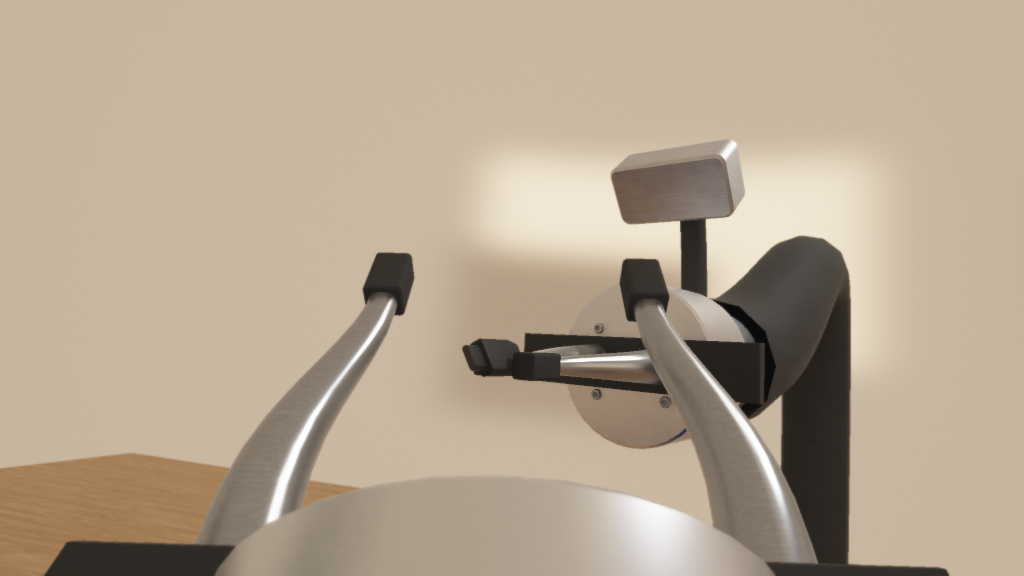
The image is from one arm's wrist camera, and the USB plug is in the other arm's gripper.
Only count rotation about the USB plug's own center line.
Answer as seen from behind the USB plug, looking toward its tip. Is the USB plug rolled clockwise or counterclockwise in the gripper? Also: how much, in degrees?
29 deg clockwise
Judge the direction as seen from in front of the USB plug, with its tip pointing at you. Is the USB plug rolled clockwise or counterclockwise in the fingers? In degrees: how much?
29 deg counterclockwise
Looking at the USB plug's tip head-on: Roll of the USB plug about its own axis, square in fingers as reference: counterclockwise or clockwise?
Counterclockwise
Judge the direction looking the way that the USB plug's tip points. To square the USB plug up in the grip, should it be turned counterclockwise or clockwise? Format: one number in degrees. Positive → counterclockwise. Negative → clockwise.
29
